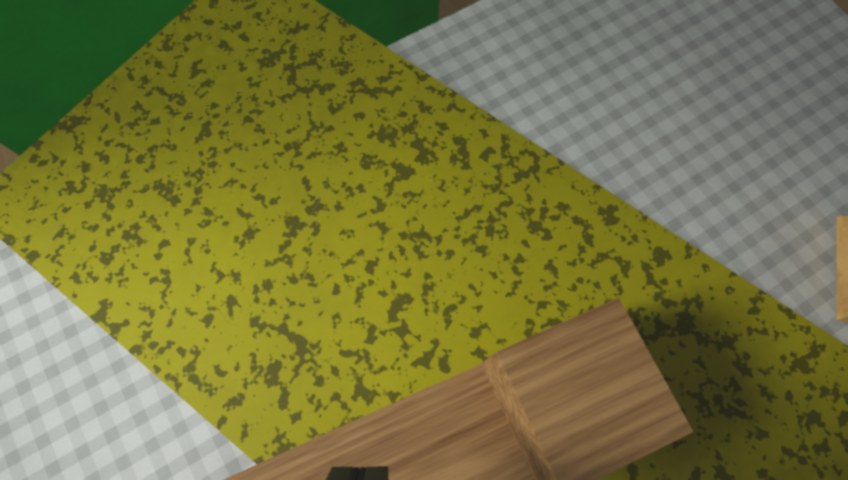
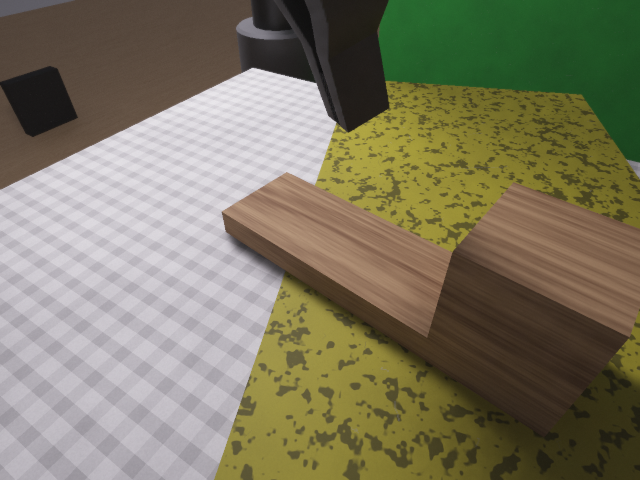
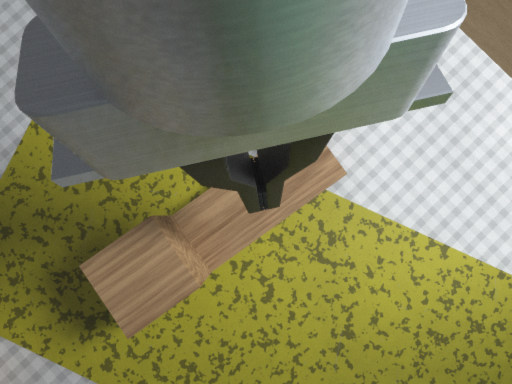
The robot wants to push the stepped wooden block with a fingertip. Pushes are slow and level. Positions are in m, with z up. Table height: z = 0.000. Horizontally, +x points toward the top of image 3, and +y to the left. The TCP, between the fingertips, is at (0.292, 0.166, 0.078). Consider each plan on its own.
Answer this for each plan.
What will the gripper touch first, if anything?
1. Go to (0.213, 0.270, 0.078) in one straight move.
Nothing
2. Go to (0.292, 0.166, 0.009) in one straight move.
The stepped wooden block
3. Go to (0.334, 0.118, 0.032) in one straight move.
Nothing
